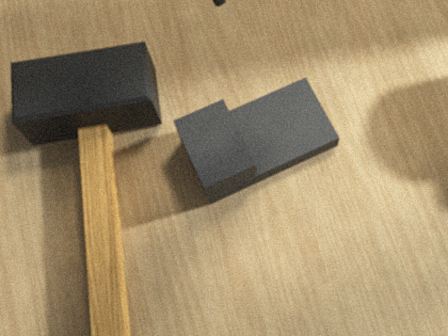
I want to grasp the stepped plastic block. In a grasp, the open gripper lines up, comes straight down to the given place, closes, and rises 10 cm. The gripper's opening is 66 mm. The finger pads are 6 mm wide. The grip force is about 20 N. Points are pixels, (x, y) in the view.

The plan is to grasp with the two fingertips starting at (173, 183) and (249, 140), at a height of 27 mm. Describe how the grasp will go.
It's held firmly, and lifts cleanly.
